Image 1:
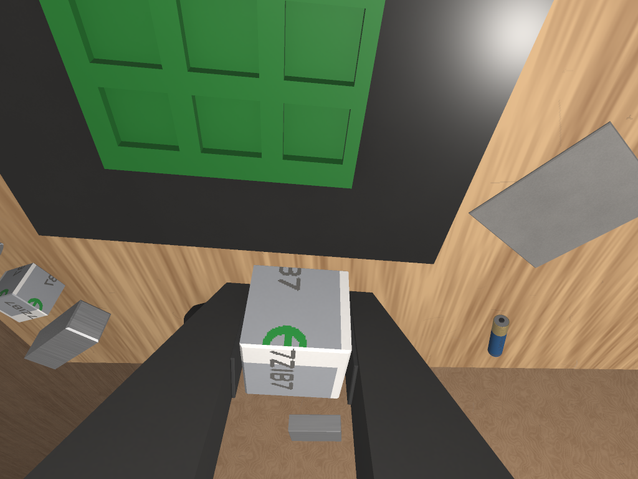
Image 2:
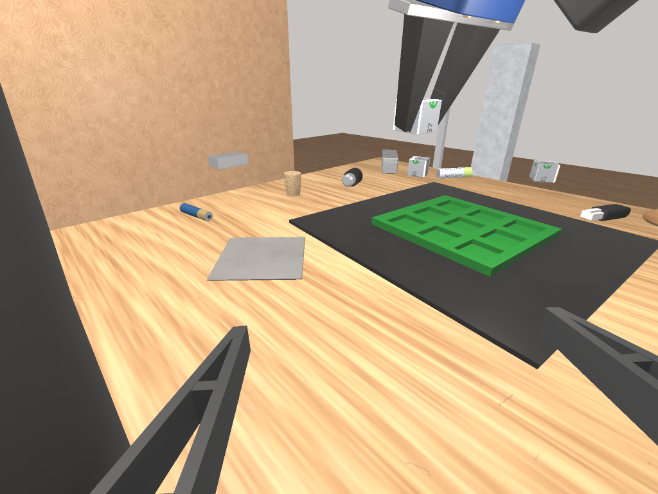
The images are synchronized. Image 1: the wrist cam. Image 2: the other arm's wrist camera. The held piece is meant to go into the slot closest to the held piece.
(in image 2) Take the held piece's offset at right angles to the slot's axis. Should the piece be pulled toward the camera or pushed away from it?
pulled

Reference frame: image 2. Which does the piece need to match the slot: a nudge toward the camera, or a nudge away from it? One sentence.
It needs a nudge toward the camera.

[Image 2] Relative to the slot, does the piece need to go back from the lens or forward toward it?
Forward toward the lens, 4 mm.

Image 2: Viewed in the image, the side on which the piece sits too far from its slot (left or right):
Left
